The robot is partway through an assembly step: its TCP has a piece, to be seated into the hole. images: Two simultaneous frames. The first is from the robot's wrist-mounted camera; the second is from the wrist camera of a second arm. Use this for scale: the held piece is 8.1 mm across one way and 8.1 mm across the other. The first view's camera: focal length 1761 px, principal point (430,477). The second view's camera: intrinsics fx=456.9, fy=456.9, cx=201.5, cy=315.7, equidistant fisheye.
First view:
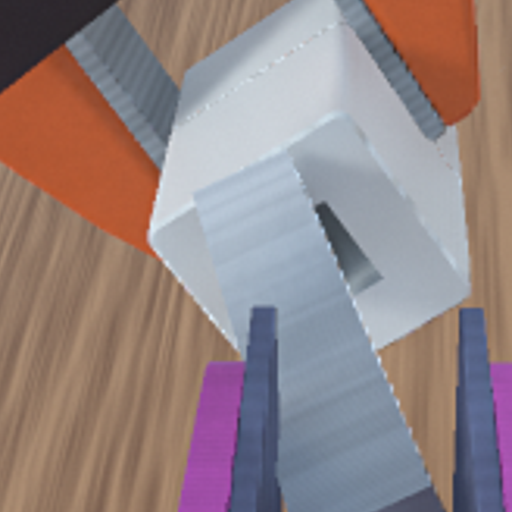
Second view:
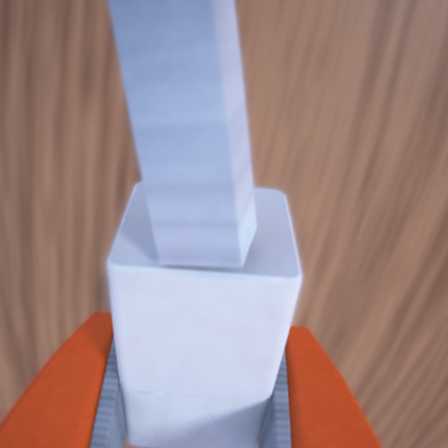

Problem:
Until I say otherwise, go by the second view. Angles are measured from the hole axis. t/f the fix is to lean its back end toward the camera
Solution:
true
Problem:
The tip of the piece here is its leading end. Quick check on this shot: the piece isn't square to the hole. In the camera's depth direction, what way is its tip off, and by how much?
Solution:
Toward the camera, 5°
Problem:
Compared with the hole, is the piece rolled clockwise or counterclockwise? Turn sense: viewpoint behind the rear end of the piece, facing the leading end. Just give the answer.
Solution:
clockwise
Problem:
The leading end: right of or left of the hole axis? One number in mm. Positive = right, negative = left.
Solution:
0.4
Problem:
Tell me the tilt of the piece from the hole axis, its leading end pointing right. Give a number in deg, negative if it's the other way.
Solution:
11
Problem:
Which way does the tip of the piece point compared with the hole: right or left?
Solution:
Right
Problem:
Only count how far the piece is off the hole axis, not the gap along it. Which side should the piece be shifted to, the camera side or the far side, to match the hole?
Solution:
The far side, 6.5 mm.
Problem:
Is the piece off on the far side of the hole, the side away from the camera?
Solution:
No
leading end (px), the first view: (259,214)
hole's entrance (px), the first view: (311,266)
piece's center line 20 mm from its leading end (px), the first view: (302,329)
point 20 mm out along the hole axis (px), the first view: (304,396)
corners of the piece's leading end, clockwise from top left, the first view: (191,192), (286,149), (325,234), (234,277)
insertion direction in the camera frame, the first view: [-0.03, -0.56, 0.82]
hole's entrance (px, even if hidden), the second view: (208,220)
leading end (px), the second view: (210,244)
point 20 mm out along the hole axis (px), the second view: (221,44)
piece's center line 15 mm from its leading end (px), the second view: (189,97)
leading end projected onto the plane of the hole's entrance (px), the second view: (209,253)
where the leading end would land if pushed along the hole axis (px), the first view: (260,207)
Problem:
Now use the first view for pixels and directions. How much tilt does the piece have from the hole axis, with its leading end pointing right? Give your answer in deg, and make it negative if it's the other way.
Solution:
-11
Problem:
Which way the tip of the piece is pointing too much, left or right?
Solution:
It points too much to the left.
